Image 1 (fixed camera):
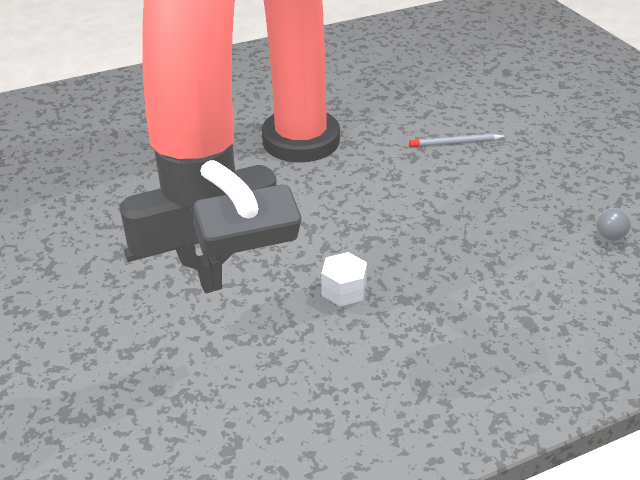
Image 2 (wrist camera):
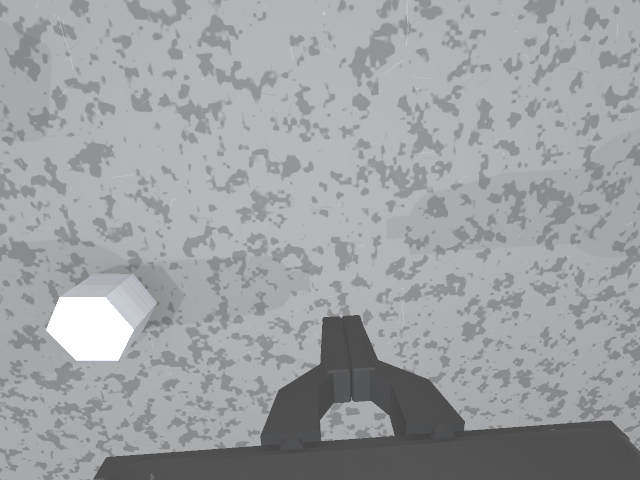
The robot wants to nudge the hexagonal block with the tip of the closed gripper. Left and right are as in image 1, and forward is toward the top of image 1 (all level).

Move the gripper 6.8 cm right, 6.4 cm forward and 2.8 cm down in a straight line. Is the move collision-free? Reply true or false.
true
